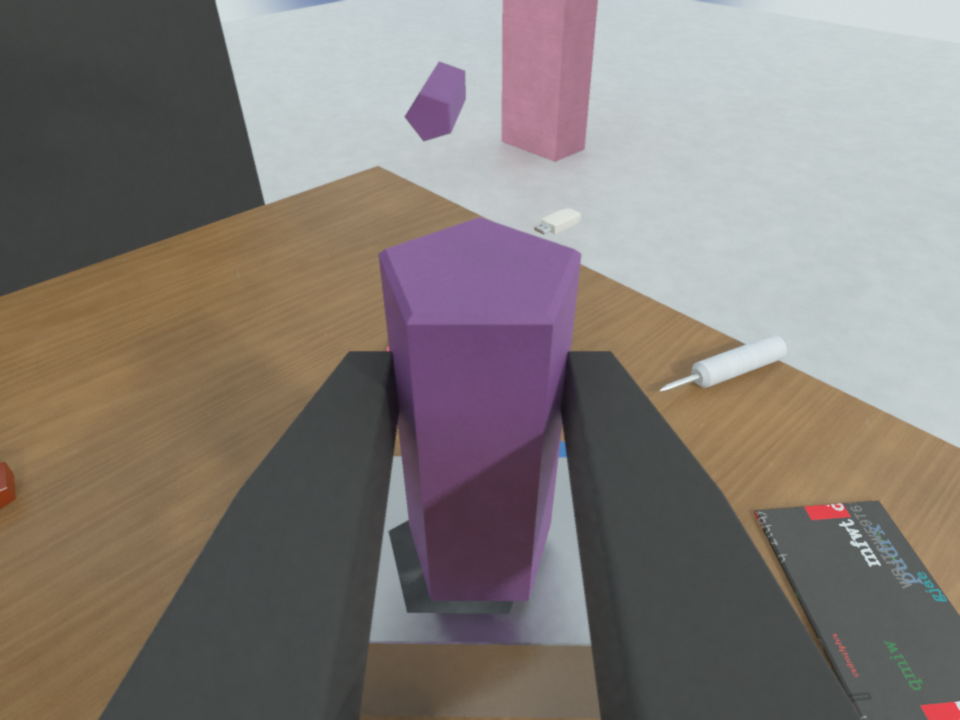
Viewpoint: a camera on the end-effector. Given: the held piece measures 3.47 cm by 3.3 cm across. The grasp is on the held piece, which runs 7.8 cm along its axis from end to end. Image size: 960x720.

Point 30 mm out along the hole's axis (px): (456, 470)
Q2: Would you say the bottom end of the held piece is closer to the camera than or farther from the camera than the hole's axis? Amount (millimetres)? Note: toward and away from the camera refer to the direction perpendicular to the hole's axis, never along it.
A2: 0.8 mm closer
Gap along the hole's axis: 3.0 mm
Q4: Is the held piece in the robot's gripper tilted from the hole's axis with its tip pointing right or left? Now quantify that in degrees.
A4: 1° left
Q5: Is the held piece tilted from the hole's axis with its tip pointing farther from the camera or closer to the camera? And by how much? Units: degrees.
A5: 0°
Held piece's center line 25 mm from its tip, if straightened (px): (478, 478)
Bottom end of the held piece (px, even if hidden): (479, 546)
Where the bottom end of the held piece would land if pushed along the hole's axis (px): (480, 554)
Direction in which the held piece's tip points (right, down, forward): [0.00, 0.77, 0.63]
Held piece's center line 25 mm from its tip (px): (479, 478)
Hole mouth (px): (461, 552)
